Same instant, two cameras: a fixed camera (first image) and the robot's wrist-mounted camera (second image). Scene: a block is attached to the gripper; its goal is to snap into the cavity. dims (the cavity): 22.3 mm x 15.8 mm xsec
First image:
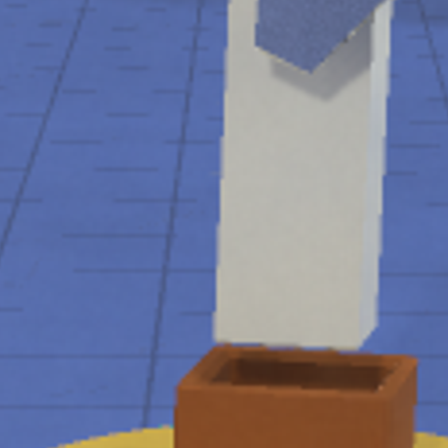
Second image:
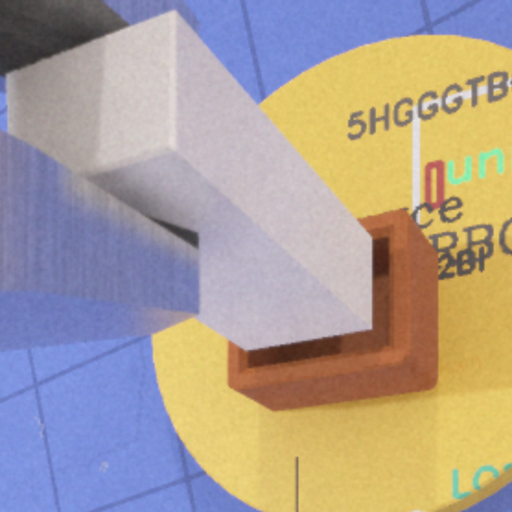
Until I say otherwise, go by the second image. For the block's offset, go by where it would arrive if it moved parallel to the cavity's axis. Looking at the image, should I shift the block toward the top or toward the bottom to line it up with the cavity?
Shift it toward the top of the image.
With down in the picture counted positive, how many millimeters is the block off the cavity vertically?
0.7 mm
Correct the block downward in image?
No
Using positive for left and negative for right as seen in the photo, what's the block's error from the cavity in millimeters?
-0.9 mm
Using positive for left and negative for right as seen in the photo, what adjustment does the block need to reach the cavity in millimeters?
+0.9 mm
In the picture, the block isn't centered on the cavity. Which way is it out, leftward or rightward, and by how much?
Rightward, 0.9 mm
